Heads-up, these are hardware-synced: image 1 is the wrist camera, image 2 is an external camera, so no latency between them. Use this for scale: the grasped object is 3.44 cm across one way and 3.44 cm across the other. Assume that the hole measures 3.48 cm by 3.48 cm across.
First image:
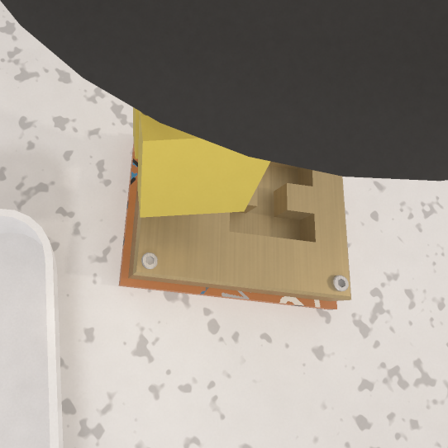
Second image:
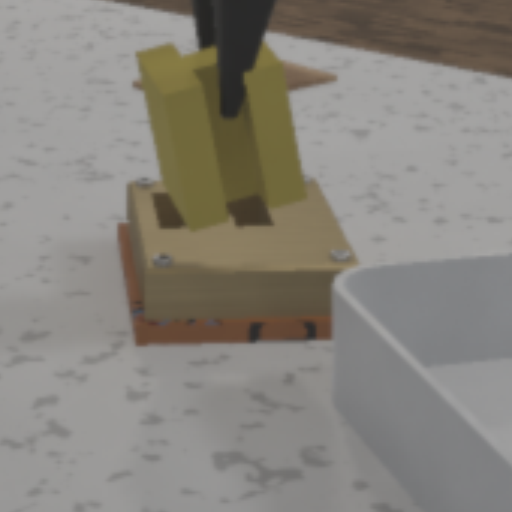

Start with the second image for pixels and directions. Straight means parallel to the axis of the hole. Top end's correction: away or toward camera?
away
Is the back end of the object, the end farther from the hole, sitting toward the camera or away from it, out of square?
Toward the camera
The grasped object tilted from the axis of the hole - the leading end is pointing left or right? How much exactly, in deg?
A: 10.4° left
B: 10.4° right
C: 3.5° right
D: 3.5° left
B
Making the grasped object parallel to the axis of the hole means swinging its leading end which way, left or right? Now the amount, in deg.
Left, 10.4°
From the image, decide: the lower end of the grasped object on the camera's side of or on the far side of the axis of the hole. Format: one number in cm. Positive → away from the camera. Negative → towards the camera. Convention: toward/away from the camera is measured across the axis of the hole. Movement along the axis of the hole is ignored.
-3.99
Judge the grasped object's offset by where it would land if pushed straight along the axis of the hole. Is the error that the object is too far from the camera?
No
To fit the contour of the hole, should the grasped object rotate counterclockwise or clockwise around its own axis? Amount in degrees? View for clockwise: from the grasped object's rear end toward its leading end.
Clockwise, 8.4°
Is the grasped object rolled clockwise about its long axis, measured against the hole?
No
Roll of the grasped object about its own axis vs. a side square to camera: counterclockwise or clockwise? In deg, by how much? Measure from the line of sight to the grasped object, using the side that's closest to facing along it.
Counterclockwise, 10.6°
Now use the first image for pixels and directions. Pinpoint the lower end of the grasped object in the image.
[185, 170]
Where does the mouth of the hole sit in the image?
[272, 194]
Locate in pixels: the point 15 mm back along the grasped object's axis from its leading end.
[190, 145]
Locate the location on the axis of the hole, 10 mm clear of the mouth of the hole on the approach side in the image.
[284, 186]
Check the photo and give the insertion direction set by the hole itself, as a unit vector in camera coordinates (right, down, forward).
[-0.11, 0.31, 0.95]
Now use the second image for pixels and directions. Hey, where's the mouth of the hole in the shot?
[211, 209]
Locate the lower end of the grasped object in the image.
[233, 190]
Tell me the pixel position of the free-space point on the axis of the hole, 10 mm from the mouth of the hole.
[211, 177]
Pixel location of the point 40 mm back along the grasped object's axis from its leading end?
[208, 64]
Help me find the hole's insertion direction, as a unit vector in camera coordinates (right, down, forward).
[0.00, 0.99, 0.15]
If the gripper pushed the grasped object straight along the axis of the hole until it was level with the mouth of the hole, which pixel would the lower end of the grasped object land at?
[232, 252]
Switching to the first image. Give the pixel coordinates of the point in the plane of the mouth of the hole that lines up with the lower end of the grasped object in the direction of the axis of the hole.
[173, 186]
